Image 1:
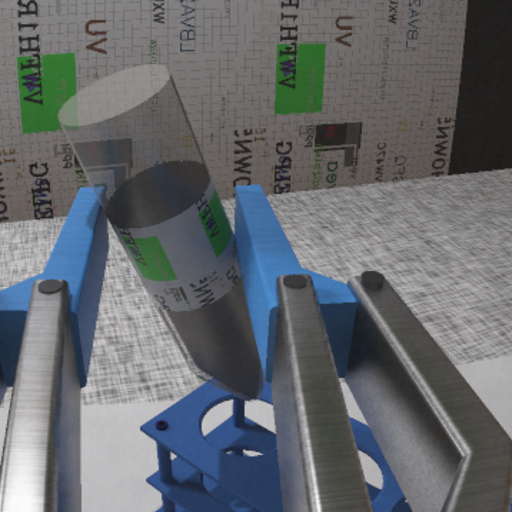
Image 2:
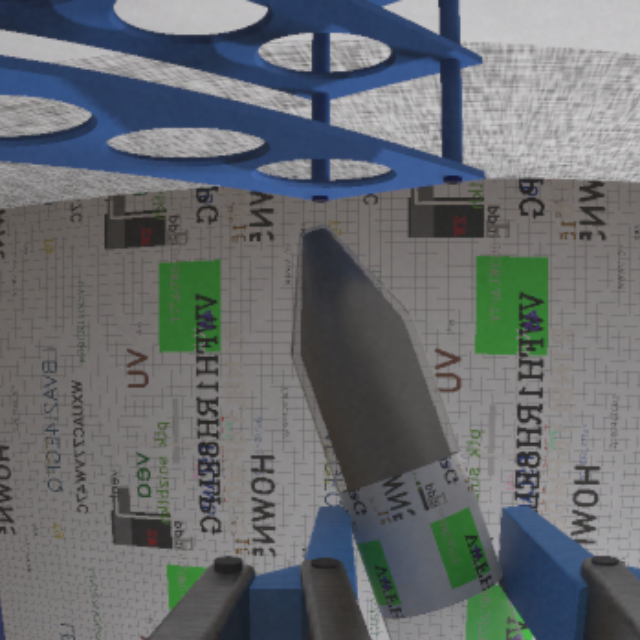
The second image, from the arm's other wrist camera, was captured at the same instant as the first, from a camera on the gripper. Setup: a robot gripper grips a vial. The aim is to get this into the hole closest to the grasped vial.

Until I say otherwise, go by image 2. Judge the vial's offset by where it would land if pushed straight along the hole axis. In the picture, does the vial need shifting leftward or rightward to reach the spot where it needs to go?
It needs shifting rightward.

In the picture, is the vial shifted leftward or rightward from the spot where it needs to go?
It's shifted leftward.

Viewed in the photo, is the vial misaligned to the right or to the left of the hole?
Left

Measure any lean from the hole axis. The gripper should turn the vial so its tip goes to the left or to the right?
So the tip goes to the right.

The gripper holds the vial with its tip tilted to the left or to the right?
The tip is tilted to the left.

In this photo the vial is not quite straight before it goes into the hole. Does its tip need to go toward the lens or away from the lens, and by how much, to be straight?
Toward the lens, 10°

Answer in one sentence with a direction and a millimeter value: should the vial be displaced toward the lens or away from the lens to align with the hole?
It should be displaced 1.4 mm toward the lens.

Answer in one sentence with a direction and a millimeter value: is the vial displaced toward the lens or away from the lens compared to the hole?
It is displaced 1.4 mm away from the lens.
